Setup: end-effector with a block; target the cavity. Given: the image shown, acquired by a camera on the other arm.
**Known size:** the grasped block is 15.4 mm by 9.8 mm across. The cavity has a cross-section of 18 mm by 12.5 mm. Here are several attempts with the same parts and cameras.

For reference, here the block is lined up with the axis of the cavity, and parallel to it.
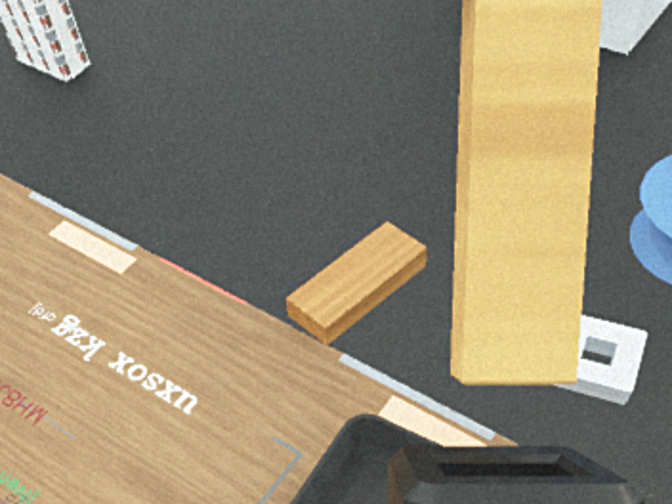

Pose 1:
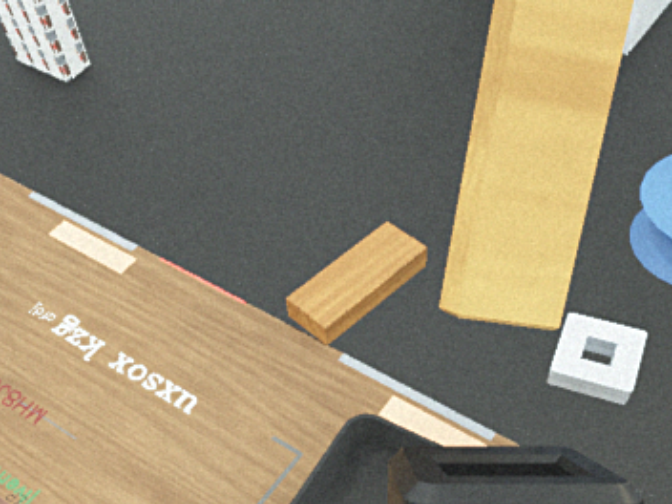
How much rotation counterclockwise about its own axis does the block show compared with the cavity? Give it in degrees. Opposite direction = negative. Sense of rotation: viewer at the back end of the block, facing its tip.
8

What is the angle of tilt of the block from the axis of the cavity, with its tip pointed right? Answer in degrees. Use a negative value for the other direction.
-9
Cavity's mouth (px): [506, 464]
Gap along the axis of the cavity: 20 mm

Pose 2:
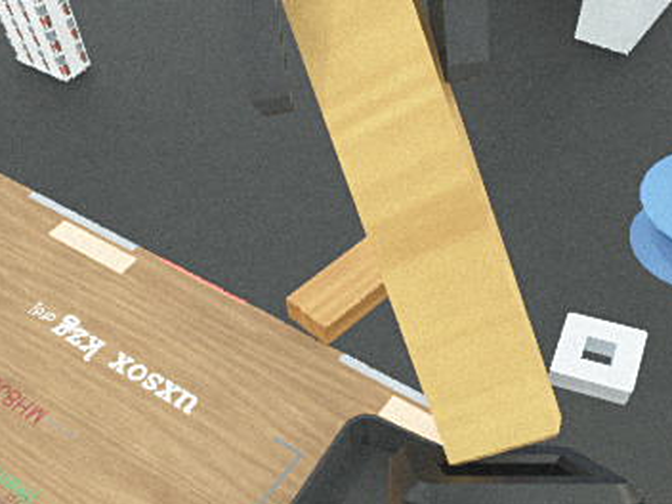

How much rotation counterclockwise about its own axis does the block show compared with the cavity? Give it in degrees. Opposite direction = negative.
-20

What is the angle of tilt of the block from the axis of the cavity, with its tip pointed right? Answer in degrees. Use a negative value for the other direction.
21

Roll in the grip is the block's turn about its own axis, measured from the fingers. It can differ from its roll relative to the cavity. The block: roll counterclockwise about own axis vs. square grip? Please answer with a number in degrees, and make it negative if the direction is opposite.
-19
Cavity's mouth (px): [506, 464]
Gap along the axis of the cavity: 3 mm

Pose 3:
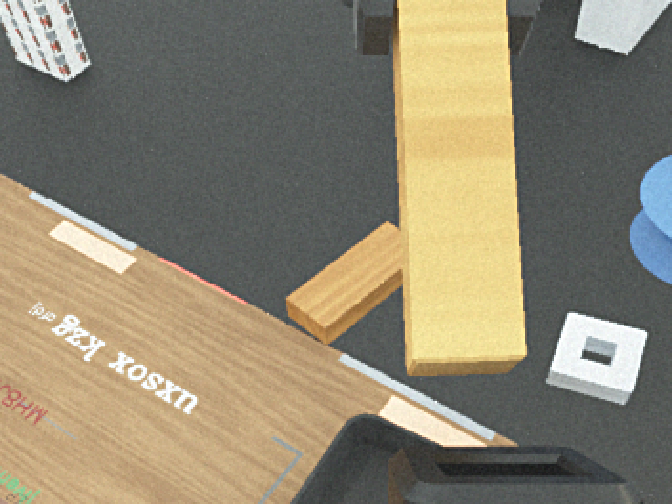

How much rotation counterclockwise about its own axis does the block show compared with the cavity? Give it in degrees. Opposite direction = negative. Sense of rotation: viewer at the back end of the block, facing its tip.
0

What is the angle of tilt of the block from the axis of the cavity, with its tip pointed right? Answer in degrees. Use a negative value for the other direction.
5
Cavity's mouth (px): [506, 464]
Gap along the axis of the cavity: 14 mm

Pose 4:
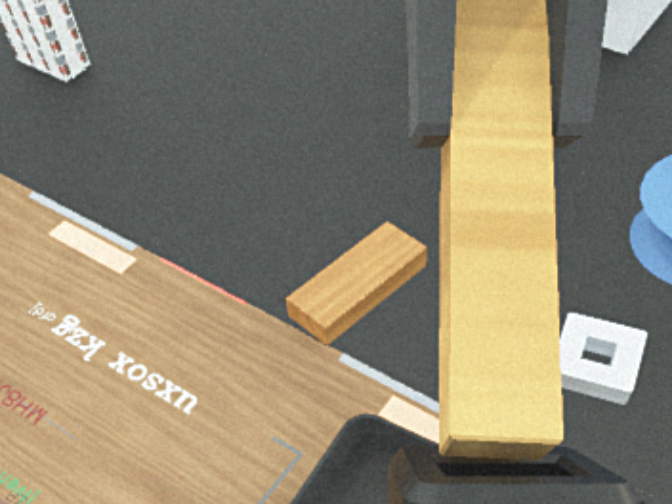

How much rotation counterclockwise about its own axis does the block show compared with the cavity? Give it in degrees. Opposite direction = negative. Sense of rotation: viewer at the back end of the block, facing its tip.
0

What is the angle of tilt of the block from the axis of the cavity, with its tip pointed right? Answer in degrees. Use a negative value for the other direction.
3

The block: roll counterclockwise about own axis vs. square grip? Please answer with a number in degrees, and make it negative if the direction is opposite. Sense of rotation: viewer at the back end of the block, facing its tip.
1
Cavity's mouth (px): [506, 464]
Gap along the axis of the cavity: 2 mm

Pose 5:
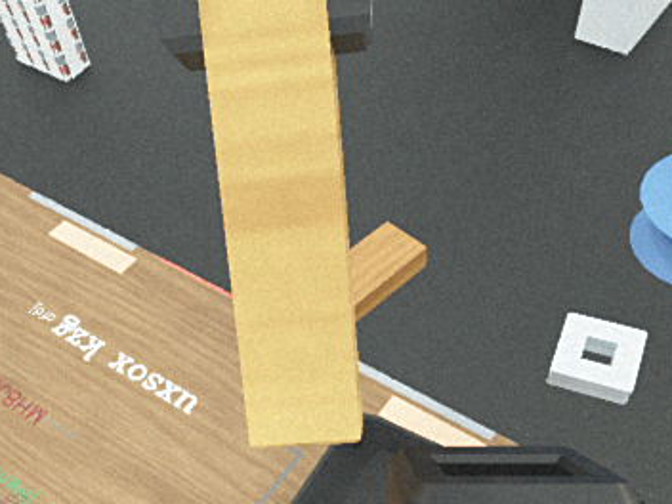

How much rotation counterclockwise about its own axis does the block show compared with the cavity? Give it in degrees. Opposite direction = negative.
-5

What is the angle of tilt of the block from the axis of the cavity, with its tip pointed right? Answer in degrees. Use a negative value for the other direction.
5
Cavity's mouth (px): [506, 464]
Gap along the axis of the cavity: 4 mm

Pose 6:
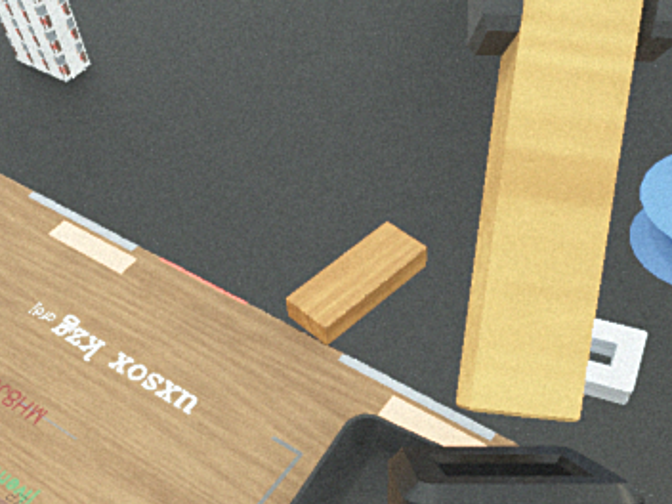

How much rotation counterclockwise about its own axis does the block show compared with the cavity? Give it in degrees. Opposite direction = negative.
1

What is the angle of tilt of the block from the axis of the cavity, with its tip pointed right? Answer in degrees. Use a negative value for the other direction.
-5
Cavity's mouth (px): [506, 464]
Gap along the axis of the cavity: 7 mm
